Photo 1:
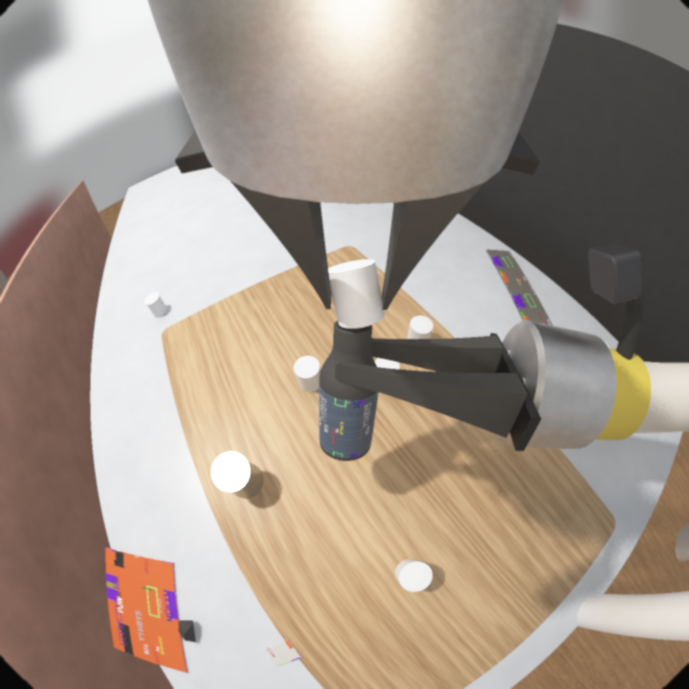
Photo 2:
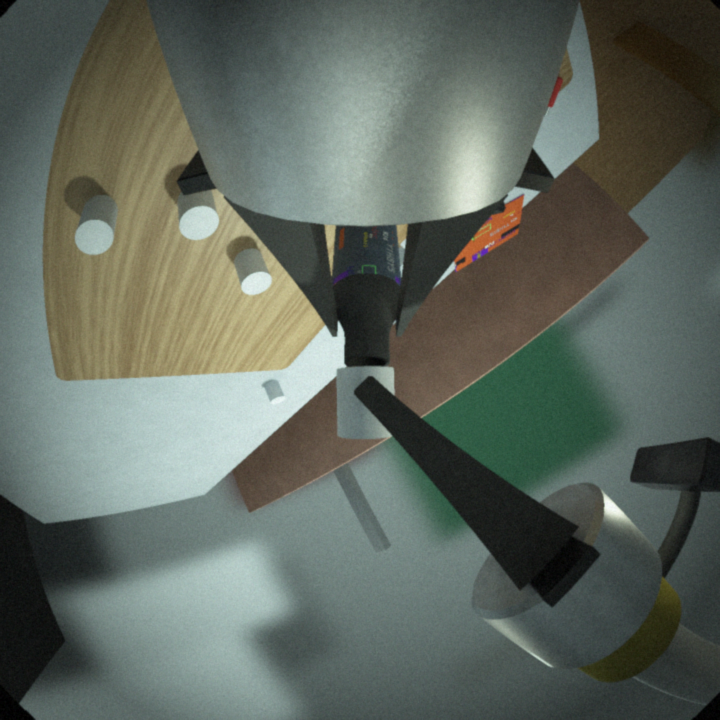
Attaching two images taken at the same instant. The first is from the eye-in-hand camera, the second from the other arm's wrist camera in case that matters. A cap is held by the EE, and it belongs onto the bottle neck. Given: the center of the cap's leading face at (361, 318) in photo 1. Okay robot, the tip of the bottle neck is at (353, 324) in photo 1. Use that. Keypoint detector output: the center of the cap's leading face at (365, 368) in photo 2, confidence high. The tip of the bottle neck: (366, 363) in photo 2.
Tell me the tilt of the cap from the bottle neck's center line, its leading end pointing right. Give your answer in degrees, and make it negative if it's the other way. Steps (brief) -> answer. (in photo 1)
Leading end at (361, 318)
30 mm back along its center line: (350, 267)
If it were straight, that would be at (365, 267)
The difference has a component of 14.6 px left
At about 1.86 px/mm, that's 14.6 / 1.86 = 7.8 mm
Its rear end leans asin(7.8 / 30) = 15° that way, so its leading end points right
Answer: 15

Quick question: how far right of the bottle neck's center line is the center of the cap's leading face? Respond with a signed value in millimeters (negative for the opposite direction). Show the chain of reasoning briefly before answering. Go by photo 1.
Leading end at (361, 318), bottle neck at (353, 324)
Gap along the axis ≈ 4.1 mm
Pushed straight on, it lands at (361, 325)
Its miss has a component of 8.0 px right
Scale that way ≈ 1.74 px/mm
Offset = 8.0 / 1.74 = 4.6 mm
Answer: 4.6
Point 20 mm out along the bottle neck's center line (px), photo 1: (355, 291)
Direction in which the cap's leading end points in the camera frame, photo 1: [0.21, 0.90, 0.39]
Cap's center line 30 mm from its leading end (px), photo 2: (366, 432)
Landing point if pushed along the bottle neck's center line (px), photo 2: (365, 360)

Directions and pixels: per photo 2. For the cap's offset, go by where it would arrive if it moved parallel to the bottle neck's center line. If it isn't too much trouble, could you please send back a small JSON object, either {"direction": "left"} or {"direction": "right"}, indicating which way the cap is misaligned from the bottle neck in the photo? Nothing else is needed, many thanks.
{"direction": "left"}

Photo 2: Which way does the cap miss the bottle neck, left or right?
left
